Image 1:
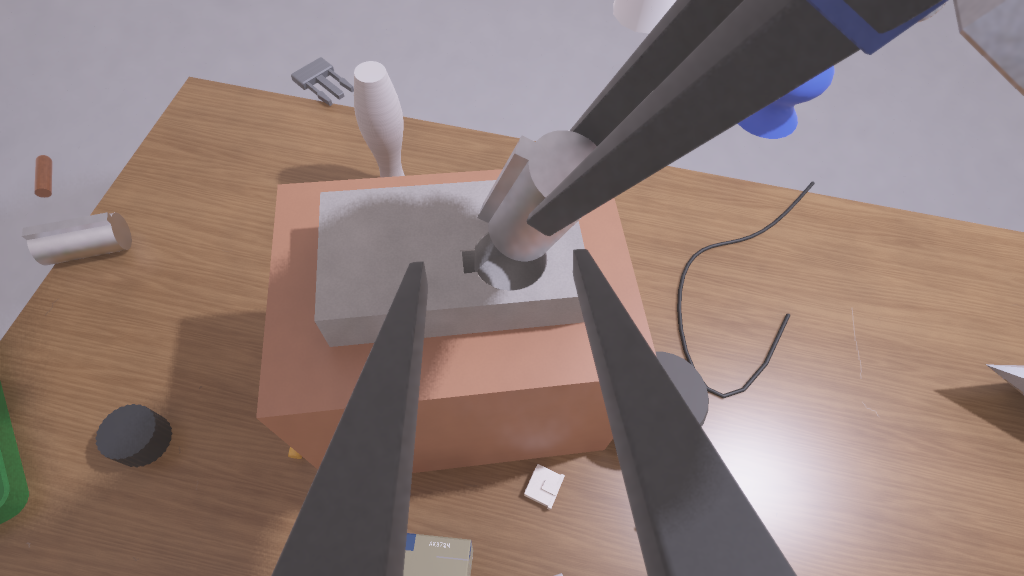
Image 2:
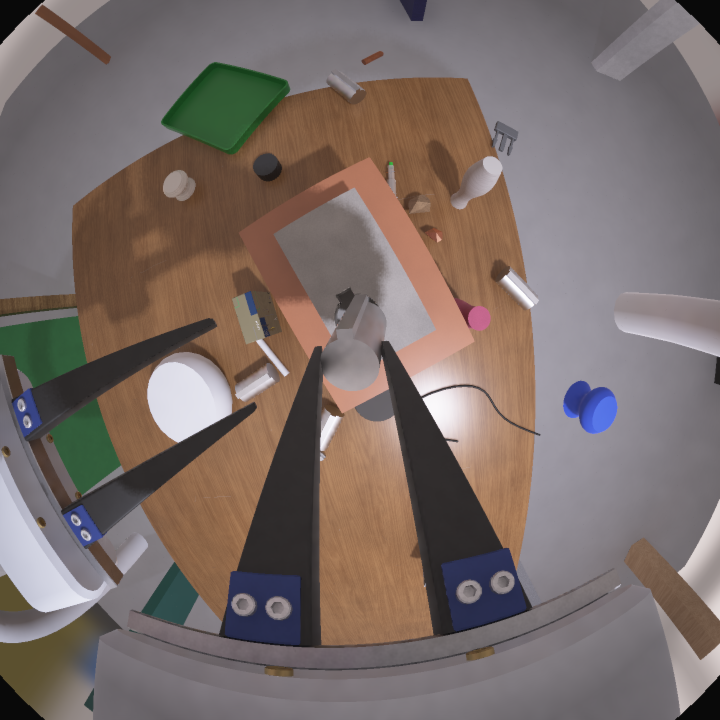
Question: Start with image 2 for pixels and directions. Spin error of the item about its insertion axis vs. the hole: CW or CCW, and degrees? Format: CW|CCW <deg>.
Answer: CW 25
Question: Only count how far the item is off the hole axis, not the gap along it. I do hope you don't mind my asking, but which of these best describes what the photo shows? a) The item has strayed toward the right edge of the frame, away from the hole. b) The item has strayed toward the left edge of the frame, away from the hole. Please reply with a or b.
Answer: a
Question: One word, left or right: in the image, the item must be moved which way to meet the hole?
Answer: left
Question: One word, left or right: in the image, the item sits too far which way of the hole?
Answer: right
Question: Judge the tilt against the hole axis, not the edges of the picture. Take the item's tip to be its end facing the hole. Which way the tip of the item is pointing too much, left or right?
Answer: It points too much to the right.
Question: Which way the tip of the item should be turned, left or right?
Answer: It should be turned to the left.
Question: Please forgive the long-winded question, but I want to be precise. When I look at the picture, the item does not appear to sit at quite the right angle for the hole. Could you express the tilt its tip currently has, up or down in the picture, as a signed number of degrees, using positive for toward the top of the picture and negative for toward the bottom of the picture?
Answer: +18°
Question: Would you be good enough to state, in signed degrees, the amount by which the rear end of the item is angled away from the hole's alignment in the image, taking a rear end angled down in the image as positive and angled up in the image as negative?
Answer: +18°
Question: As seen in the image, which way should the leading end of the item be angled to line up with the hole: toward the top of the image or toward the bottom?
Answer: bottom
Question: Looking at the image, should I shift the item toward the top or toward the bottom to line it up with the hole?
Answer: Shift it toward the top of the image.
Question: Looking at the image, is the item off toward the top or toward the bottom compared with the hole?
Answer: It's off toward the bottom of the image.
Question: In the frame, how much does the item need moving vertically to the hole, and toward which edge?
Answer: 2.3 mm, toward the top edge
